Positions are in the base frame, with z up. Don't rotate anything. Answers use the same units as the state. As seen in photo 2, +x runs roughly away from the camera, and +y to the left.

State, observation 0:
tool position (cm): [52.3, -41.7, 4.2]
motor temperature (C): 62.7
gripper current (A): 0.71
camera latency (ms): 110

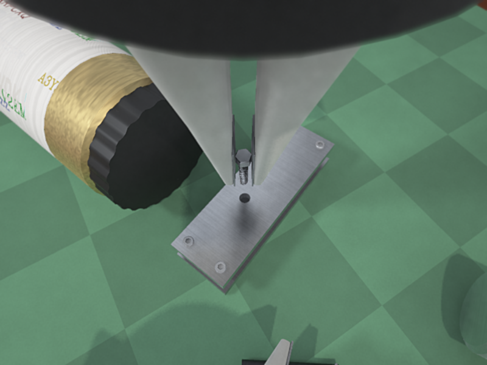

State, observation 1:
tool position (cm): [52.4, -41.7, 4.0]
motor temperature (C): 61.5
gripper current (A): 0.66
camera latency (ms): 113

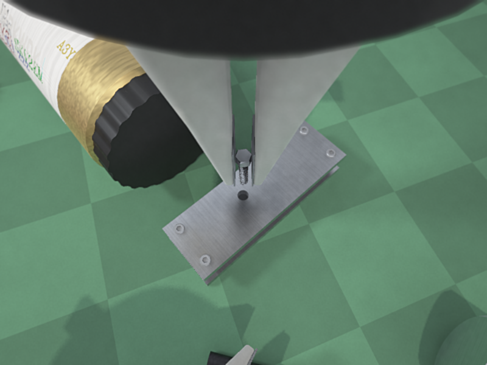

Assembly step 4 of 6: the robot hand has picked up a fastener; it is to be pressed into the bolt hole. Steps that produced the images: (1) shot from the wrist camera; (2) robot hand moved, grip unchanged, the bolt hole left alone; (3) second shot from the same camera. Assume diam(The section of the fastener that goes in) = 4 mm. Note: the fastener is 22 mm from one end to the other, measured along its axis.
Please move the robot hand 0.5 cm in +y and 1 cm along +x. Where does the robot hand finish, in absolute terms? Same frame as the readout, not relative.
[53.4, -41.2, 4.0]
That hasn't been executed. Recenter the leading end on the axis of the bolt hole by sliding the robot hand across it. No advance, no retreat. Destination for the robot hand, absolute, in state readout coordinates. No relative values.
[52.1, -41.7, 4.0]
